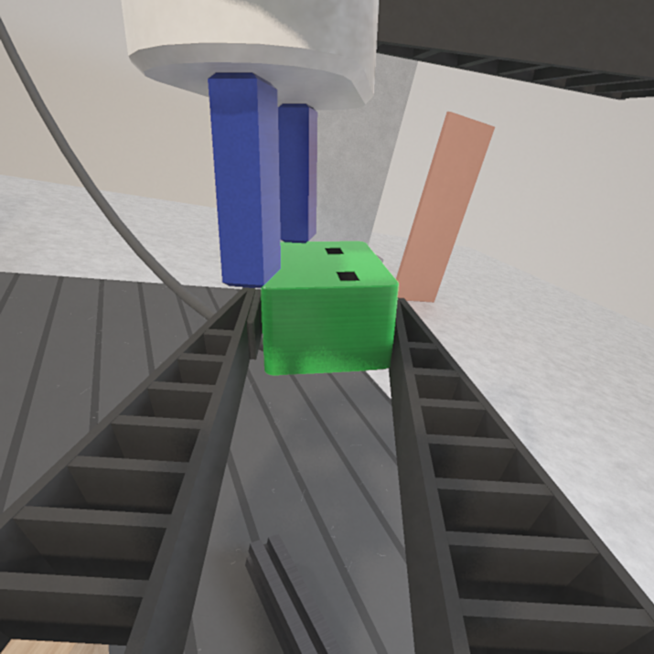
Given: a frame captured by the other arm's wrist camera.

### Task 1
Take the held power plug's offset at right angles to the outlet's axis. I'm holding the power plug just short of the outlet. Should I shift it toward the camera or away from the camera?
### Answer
I should shift it away from the camera.
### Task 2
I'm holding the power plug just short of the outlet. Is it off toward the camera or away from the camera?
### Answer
It's off toward the camera.
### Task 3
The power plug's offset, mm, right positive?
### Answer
-10 mm
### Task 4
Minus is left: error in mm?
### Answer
-10 mm
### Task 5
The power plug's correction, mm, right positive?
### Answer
10 mm
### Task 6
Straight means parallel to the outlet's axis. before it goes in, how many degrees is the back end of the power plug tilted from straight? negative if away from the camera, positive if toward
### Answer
-4°
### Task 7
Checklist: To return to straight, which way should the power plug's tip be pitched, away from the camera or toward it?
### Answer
The tip should be pitched 4° away from the camera.
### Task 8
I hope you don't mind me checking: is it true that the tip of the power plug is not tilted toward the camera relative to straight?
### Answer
No
